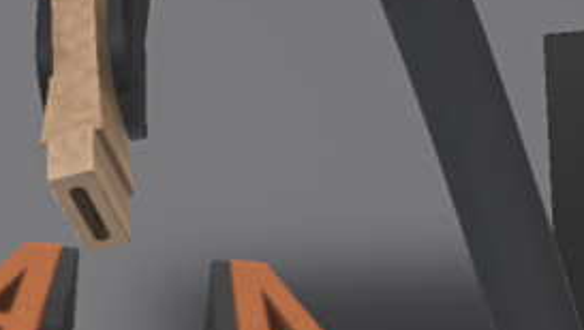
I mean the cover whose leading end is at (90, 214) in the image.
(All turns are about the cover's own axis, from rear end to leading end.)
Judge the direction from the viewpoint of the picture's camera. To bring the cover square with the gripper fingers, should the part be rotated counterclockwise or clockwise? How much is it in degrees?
7° clockwise

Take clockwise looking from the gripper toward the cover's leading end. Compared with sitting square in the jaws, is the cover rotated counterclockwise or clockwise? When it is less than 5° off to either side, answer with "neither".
Clockwise

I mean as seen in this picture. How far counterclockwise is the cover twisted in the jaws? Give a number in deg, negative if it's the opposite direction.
7

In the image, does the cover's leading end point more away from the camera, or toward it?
Toward
